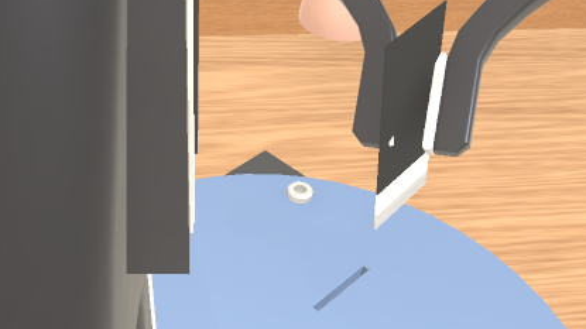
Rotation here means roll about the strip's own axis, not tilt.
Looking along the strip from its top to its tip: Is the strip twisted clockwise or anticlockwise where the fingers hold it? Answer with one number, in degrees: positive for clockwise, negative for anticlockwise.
24

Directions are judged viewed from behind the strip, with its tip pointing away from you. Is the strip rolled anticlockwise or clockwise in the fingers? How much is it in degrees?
24° clockwise

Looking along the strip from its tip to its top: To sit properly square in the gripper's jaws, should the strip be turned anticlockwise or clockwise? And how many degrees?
24° clockwise

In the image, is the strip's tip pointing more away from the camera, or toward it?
Away
